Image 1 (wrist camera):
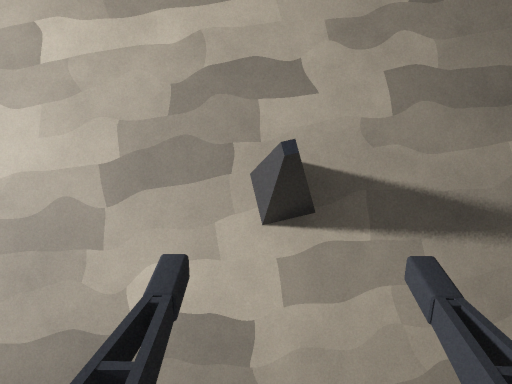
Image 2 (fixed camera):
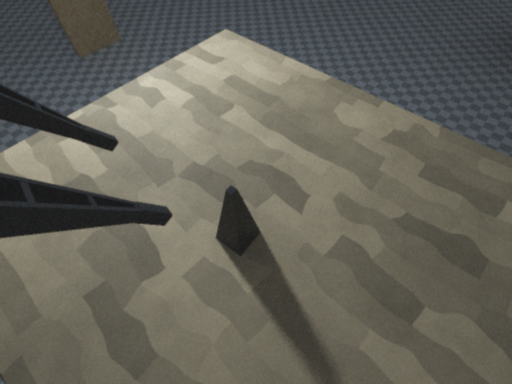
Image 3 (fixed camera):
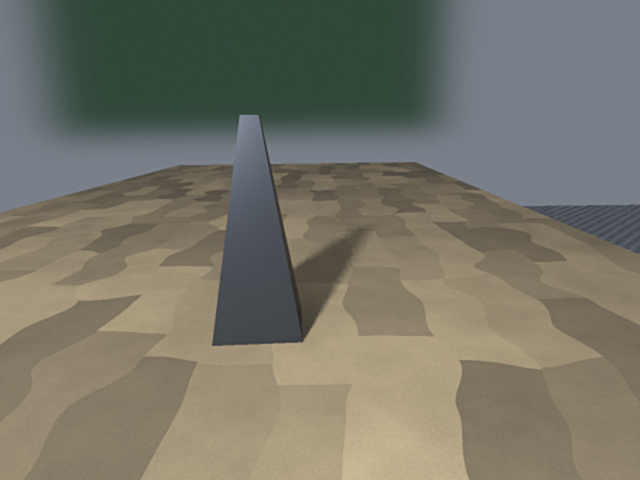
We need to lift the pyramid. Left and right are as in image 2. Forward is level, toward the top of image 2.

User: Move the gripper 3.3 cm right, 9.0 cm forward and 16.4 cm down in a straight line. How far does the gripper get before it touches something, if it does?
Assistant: About 12.1 cm
